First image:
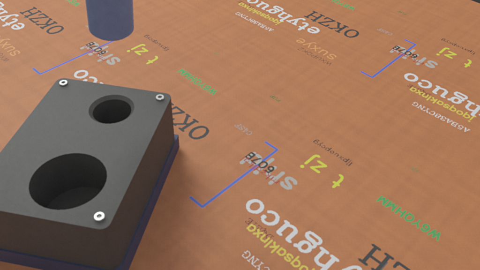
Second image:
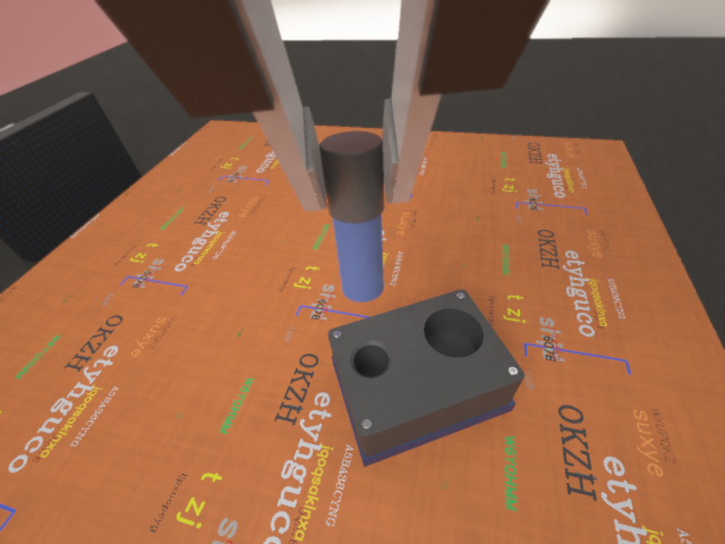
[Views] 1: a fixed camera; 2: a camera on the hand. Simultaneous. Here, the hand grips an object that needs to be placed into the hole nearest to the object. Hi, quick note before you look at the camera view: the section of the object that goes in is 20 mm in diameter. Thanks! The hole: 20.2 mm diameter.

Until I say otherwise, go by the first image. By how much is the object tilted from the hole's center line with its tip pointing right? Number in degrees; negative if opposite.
-4

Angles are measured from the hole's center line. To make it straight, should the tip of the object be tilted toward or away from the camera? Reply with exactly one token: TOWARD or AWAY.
TOWARD

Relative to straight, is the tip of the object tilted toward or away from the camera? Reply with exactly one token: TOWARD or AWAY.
AWAY

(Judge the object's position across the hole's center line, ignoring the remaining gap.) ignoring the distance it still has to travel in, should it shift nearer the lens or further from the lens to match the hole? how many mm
further from the lens, 5.4 mm
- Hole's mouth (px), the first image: (111, 108)
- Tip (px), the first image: (111, 29)
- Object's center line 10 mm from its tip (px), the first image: (110, 10)
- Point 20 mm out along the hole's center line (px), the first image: (105, 78)
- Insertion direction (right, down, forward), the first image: [-0.03, 0.73, 0.69]
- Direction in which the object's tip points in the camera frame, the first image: [-0.12, 0.68, 0.72]
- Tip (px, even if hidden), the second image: (363, 289)
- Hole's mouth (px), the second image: (371, 358)
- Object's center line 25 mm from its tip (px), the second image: (359, 246)
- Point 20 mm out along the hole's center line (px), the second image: (369, 339)
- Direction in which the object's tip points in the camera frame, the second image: [0.06, 0.76, 0.64]
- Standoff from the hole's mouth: 50.2 mm
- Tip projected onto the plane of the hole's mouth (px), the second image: (368, 345)
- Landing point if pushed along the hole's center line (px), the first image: (126, 113)

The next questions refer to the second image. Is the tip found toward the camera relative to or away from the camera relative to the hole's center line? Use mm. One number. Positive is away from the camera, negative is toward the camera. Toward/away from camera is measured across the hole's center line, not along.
+8.7
